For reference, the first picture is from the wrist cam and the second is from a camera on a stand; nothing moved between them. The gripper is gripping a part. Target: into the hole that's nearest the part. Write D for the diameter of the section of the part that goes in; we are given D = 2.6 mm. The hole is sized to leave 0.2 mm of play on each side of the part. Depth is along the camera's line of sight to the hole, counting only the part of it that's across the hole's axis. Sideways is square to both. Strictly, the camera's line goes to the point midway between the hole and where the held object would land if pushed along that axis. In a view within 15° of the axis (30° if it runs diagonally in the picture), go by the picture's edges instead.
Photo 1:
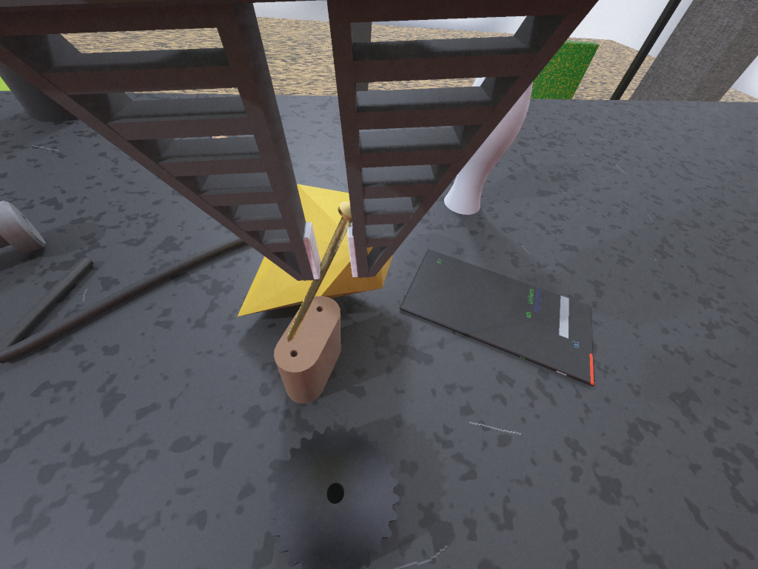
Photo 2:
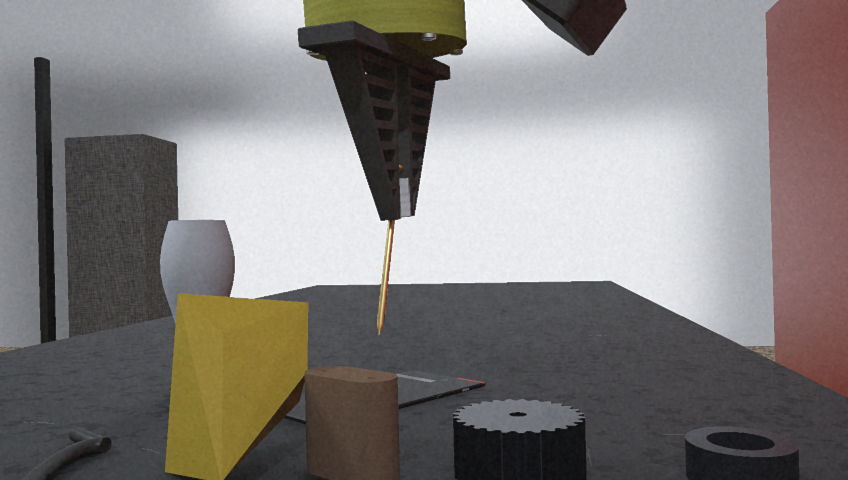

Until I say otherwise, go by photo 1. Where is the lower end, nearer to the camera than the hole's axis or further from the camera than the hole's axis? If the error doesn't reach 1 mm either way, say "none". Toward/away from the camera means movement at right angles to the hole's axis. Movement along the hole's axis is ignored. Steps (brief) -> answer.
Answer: Photo 1: lower end at [288, 341], hole at [294, 353]
Photo 2: lower end at [379, 334], hole at [372, 377]
Let g be the gap along the axis, d the offset away from photo 1's camera, and s the offset to the right in photo 1
s ≈ -0.9 mm
In photo 1 it looks 4.7 mm out along the axis: 0.48 g + 0.88 d + 0.01 s = 4.7
In photo 2 it looks 14.4 mm out along the axis: 0.98 g + 0.01 d + 0.19 s = 14.4
Solving: g = 14.9 mm, d = -2.8 mm
Answer: nearer
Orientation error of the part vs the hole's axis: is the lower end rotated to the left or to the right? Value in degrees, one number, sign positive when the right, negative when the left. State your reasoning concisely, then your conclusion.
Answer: Lower end at [288, 341]
50 mm back along its center line: [331, 251]
If it were straight, that would be at [260, 240]
The difference has a component of 65.0 px to the right
At about 4.03 px/mm, that's 65.0 / 4.03 = 16.1 mm
Its rear end leans asin(16.1 / 50) = 19° that way, so its lower end points to the left
Answer: -19
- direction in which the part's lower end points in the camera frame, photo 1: [-0.42, 0.60, 0.68]
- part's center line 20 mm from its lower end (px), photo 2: [385, 279]
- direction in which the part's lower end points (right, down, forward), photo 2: [-0.09, 0.94, -0.33]
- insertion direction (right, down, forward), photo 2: [0.03, 1.00, 0.00]
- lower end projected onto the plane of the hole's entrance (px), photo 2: [380, 377]
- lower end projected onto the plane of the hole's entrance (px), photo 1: [293, 360]
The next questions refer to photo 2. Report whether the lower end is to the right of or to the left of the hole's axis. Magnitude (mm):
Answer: 2.8 mm right
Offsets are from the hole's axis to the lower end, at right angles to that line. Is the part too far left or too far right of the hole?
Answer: right
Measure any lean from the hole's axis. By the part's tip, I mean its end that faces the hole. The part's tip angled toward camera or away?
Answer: toward
